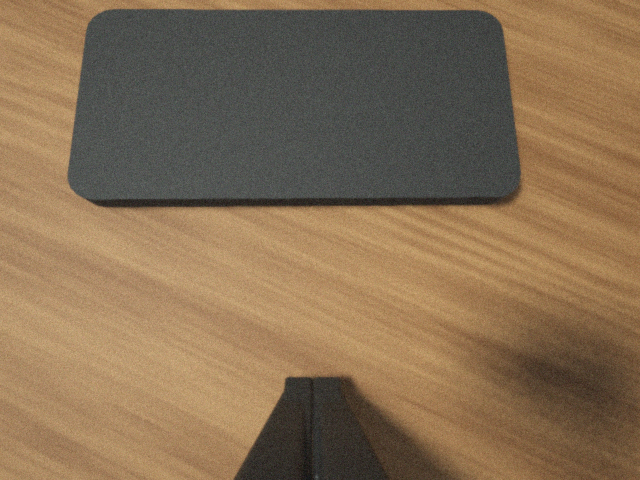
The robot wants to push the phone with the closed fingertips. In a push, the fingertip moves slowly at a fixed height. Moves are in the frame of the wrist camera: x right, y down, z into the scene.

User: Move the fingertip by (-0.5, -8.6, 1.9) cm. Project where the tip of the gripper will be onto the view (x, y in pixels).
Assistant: (297, 109)

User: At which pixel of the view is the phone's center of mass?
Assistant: (297, 105)

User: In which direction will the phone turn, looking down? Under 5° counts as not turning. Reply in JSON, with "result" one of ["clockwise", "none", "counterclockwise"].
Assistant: {"result": "none"}

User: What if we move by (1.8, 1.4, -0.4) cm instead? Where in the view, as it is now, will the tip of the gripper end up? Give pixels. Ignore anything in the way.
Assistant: (379, 444)
